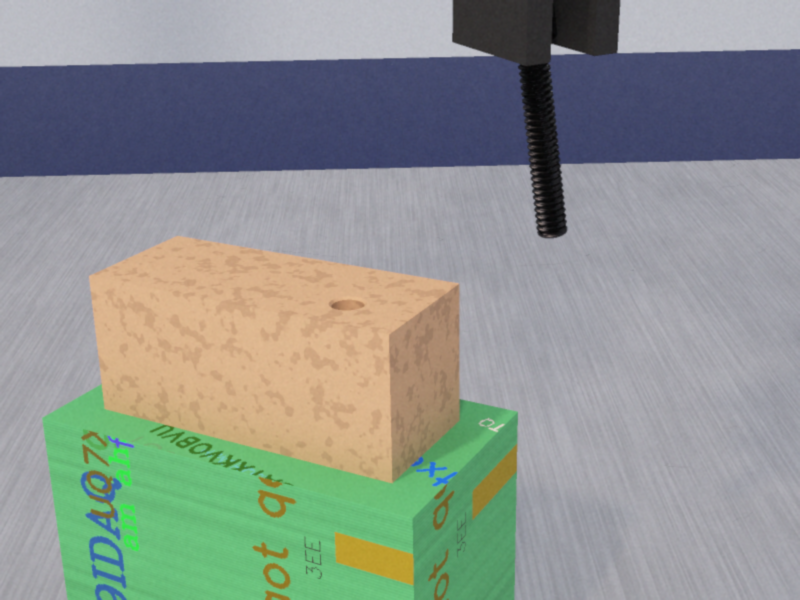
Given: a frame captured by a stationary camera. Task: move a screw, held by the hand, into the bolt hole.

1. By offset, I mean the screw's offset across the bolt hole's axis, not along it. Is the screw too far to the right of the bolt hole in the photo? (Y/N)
Y
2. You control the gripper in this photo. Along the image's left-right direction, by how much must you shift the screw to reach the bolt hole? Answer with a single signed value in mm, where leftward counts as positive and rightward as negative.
+38.6 mm
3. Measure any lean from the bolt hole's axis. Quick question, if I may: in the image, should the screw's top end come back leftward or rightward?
It should come back 8° rightward.
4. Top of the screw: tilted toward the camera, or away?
Toward
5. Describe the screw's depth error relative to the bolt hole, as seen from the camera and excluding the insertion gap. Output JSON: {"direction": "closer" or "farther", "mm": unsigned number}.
{"direction": "farther", "mm": 12.2}
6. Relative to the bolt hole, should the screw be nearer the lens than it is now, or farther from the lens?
Nearer
